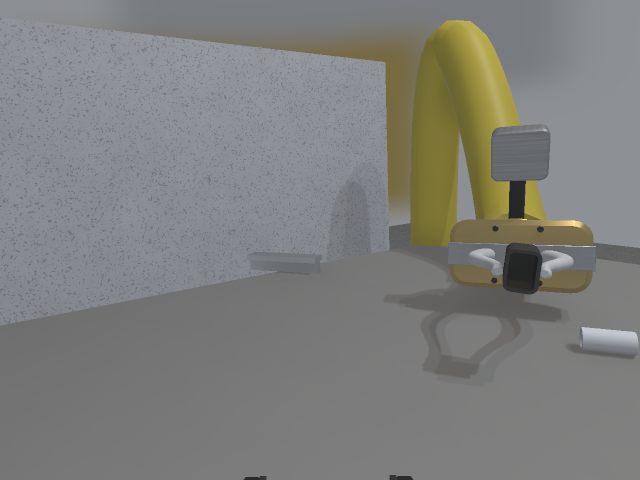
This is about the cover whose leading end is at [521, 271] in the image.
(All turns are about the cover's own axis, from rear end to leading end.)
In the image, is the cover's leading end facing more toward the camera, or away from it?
Toward
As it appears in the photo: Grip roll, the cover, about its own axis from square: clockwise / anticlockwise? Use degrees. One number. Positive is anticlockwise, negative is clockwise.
-6
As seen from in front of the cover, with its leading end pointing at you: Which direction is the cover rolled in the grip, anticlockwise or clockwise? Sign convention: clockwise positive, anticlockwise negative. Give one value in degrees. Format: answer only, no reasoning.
6
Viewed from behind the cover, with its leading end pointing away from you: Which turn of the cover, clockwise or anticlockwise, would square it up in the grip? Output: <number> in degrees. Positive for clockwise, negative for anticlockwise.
6
